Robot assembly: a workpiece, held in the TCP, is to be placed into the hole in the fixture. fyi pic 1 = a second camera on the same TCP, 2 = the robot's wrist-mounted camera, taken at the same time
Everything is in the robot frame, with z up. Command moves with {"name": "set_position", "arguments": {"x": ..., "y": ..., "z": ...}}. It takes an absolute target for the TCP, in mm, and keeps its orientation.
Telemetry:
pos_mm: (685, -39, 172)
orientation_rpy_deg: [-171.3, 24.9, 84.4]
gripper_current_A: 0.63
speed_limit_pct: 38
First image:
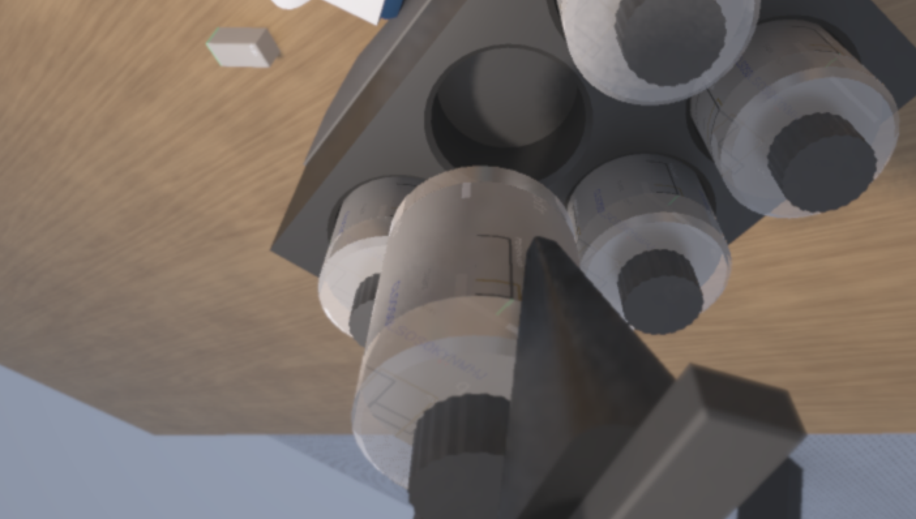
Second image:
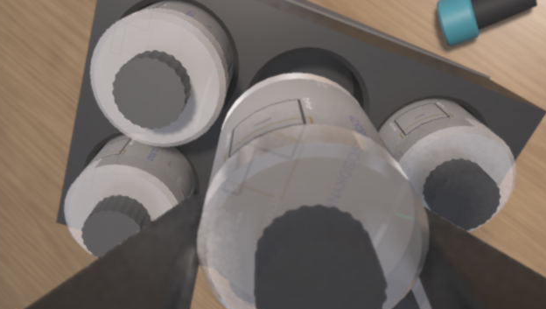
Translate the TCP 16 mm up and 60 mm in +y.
{"name": "set_position", "arguments": {"x": 685, "y": 21, "z": 188}}
